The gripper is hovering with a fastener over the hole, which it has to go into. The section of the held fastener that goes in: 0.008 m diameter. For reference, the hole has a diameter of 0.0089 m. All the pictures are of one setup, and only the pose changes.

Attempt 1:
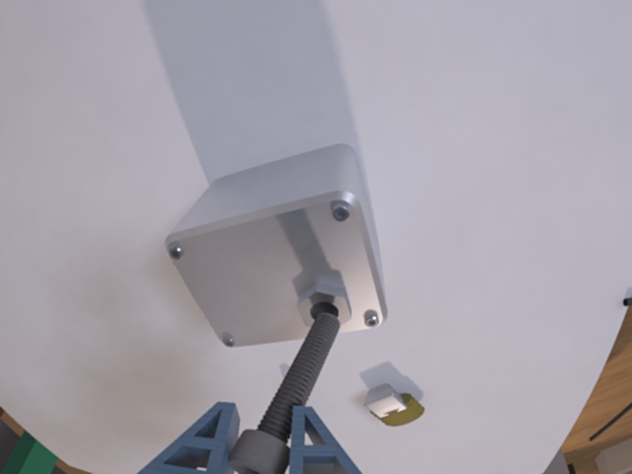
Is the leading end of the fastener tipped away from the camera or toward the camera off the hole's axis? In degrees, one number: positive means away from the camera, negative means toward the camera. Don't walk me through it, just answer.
1
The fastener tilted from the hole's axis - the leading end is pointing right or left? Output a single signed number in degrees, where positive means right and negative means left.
15
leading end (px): (328,322)
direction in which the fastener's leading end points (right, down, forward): [0.34, -0.47, 0.82]

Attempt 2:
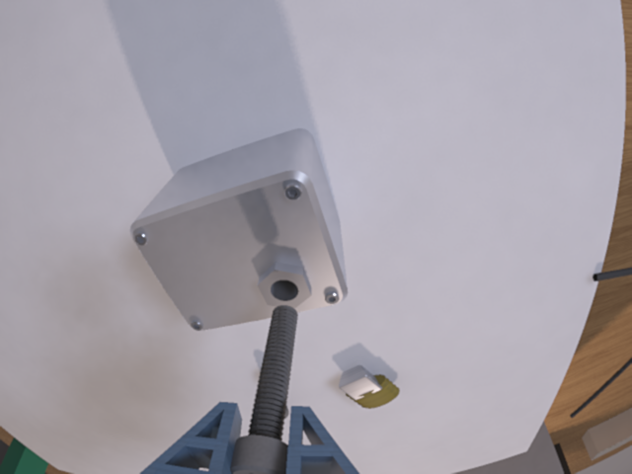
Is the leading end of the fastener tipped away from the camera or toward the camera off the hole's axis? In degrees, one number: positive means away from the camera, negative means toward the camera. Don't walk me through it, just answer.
0
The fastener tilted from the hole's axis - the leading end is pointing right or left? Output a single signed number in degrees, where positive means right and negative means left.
3
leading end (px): (285,313)
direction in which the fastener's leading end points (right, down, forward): [0.06, -0.53, 0.84]

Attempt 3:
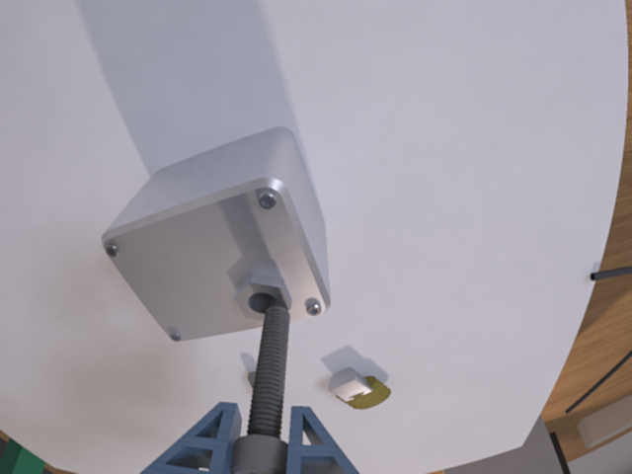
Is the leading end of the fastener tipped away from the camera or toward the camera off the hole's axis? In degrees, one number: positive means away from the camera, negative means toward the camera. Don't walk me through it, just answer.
3
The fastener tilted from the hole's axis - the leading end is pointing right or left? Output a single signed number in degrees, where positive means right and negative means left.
1
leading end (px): (277,315)
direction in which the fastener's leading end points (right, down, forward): [0.01, -0.52, 0.85]

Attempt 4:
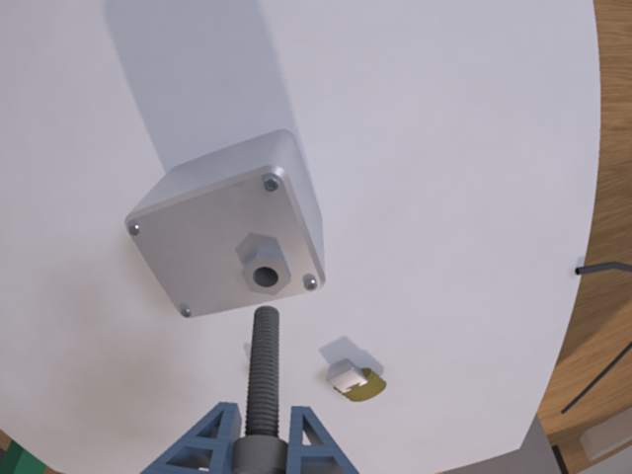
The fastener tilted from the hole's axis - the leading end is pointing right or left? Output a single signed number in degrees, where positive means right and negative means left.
-3
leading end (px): (266,314)
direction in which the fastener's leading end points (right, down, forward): [-0.06, -0.53, 0.85]
